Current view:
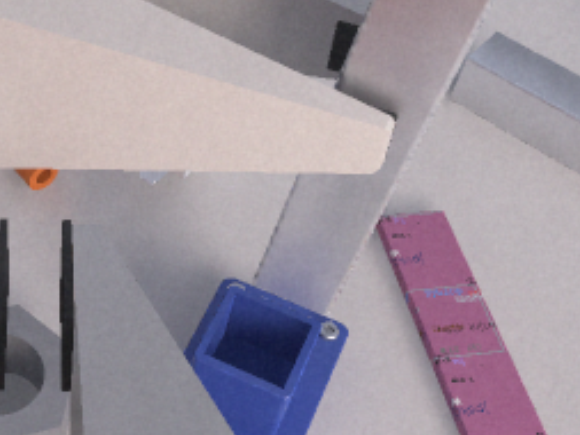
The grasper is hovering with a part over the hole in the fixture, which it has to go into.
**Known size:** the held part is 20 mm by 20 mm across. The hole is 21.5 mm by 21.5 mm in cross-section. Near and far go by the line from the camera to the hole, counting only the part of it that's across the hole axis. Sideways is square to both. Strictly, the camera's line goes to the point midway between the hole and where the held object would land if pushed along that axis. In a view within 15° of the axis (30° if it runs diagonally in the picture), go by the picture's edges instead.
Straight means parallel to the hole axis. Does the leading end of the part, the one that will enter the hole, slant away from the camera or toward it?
toward
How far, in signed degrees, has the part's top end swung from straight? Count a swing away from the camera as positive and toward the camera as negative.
+7°
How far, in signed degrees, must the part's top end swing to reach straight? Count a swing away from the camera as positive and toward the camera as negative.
-7°
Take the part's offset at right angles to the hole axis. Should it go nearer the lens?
Yes
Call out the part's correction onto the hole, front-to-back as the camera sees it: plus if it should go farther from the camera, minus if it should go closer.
-12.3 mm
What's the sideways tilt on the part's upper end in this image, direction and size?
Right, 4°
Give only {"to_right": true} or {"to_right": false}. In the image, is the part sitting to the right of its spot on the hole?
{"to_right": true}
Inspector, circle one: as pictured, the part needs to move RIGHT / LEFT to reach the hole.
Left
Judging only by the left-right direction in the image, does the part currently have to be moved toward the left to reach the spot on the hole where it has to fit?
Yes
